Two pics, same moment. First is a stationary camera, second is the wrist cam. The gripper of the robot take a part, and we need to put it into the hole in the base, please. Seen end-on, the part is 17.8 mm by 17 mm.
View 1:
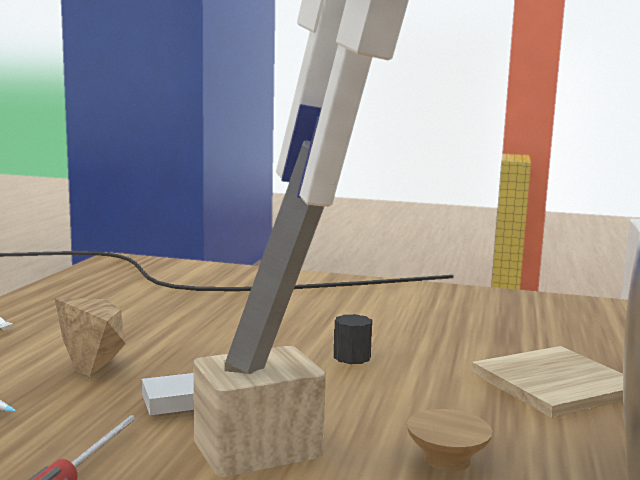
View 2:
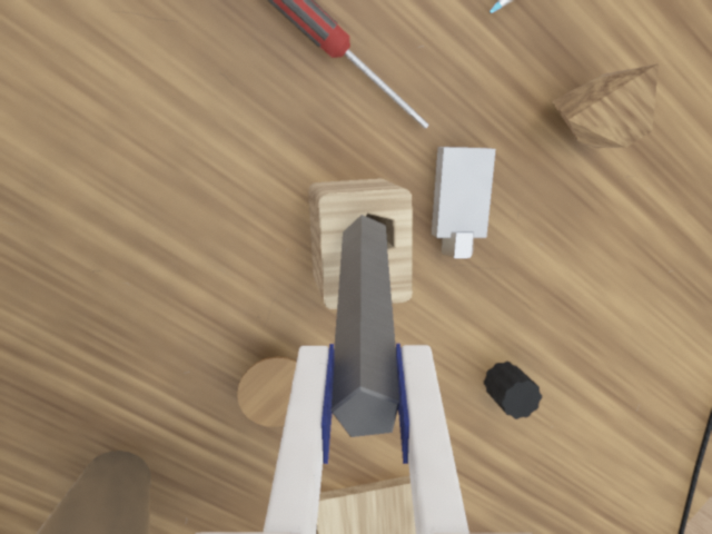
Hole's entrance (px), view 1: [242, 365]
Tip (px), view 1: [243, 362]
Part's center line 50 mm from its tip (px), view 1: [280, 261]
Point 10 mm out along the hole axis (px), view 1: [242, 344]
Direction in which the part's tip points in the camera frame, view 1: [-0.34, 0.90, 0.28]
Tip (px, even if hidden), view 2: [365, 234]
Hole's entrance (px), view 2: [375, 235]
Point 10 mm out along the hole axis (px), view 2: [381, 240]
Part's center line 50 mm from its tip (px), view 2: [365, 302]
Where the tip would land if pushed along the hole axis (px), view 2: [363, 232]
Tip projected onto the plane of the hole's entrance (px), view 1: [243, 369]
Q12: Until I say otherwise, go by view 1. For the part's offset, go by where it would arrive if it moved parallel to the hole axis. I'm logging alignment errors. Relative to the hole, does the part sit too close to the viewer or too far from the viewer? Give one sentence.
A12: It sits too close to the viewer.
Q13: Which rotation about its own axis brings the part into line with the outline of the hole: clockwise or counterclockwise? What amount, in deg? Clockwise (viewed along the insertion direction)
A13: Counterclockwise, 8.7°
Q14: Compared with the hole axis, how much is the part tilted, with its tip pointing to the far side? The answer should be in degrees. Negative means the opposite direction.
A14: 6.8
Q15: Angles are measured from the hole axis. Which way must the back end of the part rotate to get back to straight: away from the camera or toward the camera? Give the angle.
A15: Away from the camera, 6.8°
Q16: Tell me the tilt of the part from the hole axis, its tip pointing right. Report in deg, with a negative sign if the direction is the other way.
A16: -17.6
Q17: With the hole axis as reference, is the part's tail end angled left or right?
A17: Right
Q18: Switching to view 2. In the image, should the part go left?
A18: No
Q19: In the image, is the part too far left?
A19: Yes
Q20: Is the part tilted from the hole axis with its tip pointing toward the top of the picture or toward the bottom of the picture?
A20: Up
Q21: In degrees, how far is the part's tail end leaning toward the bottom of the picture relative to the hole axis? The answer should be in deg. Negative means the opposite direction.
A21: 14.7
